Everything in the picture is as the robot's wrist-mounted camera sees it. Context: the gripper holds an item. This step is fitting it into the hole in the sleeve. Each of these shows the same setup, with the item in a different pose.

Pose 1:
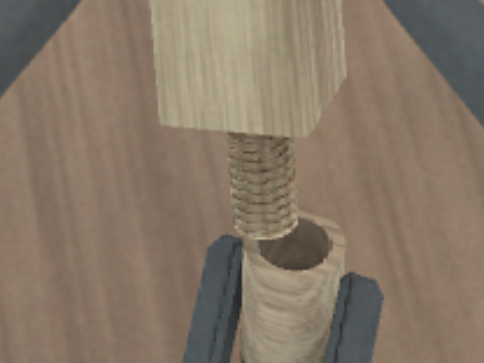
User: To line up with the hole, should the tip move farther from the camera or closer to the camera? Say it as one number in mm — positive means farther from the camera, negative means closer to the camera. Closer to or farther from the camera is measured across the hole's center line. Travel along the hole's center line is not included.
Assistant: 0
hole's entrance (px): (294, 241)

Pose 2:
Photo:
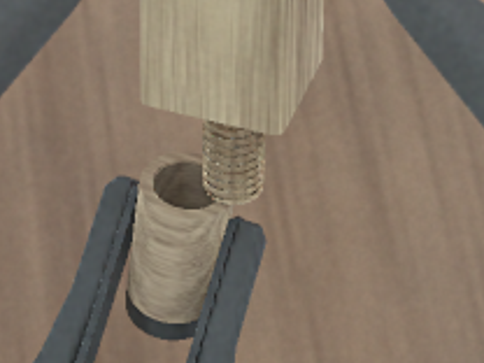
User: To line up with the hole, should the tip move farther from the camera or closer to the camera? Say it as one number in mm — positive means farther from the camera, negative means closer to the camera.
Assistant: -1
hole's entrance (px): (187, 183)

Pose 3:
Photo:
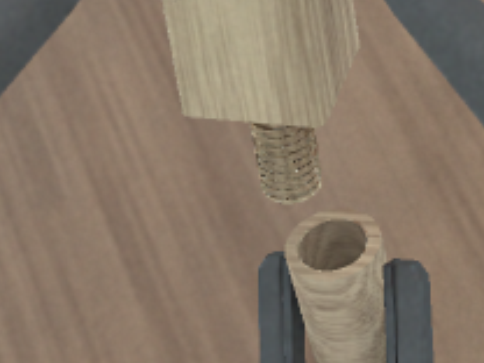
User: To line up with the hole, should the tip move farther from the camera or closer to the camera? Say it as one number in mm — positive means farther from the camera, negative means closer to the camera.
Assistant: -5
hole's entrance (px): (332, 242)

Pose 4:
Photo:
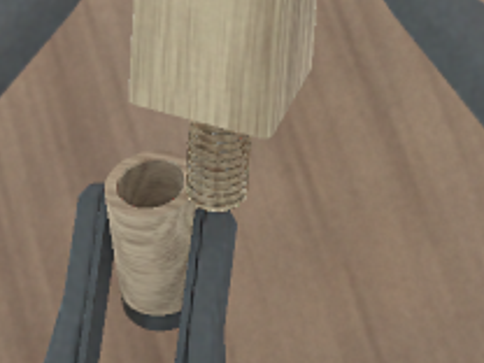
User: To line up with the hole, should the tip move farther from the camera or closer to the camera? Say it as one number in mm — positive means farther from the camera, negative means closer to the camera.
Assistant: 7
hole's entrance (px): (151, 182)

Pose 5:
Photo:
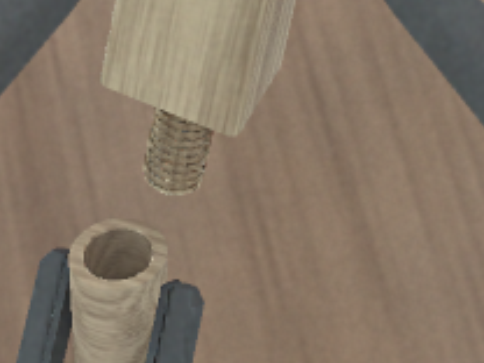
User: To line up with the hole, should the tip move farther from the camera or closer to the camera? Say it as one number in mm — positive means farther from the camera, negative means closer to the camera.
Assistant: -6
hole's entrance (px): (118, 252)
